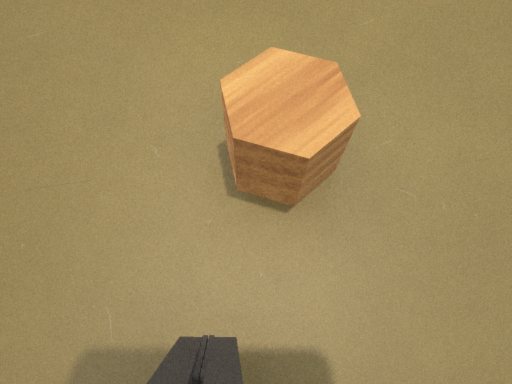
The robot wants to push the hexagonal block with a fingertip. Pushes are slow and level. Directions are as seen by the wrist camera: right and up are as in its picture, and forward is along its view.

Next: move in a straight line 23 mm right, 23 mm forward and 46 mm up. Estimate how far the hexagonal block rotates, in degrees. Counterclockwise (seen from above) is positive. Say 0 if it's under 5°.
14

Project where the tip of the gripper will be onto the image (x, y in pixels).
(290, 170)

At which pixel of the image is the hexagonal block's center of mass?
(283, 130)

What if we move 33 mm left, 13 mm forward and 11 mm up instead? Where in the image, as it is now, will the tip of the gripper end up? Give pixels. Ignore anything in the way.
(101, 289)

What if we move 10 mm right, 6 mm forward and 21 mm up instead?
(248, 259)
